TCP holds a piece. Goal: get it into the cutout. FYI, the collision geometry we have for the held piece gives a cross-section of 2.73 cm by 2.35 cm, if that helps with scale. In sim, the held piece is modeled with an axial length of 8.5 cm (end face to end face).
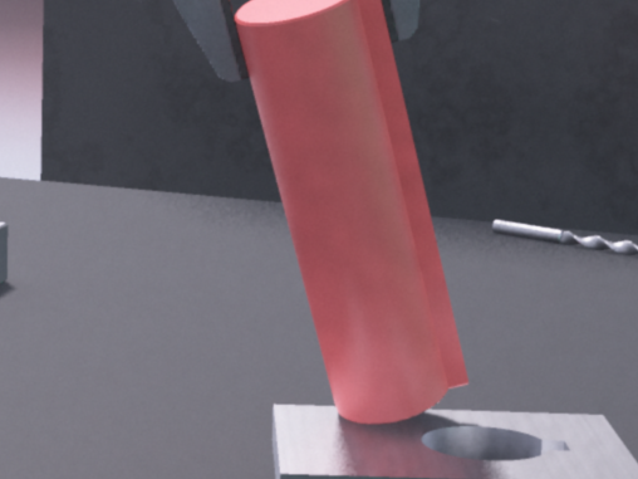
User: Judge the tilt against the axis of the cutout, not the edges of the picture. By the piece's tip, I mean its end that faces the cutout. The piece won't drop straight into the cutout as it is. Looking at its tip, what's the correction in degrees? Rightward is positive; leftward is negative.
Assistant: -15°

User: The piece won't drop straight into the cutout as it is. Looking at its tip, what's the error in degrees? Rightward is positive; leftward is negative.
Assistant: +15°

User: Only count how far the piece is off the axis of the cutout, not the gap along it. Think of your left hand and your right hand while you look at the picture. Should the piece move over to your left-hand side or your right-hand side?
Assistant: It should move over to the right-hand side.

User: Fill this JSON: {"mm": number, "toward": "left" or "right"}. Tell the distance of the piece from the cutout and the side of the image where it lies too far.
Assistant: {"mm": 18.7, "toward": "left"}

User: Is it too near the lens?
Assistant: No

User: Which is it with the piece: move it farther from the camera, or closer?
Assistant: Move it closer to the camera, 16.7 mm.

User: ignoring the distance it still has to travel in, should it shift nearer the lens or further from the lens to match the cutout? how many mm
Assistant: nearer the lens, 16.7 mm

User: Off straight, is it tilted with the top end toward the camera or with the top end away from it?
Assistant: Top toward
